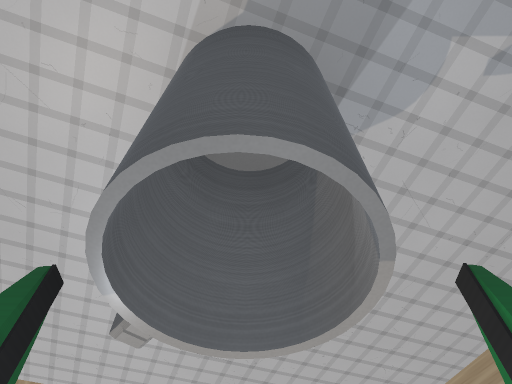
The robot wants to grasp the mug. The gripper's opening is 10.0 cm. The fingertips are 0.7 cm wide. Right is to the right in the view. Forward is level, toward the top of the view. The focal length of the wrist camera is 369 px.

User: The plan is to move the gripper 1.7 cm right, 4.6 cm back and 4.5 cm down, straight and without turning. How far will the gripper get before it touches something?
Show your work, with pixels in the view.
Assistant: Path of the gripper's tip: (258, 273) to (298, 270)
Height above the table: 9.4 cm to 4.9 cm
After 3.4 cm, a finger hits the mug at (124, 319).
Answer: About 3.4 cm

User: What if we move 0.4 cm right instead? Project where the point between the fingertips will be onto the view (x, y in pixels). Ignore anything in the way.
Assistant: (275, 273)

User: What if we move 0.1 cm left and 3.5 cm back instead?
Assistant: (256, 354)
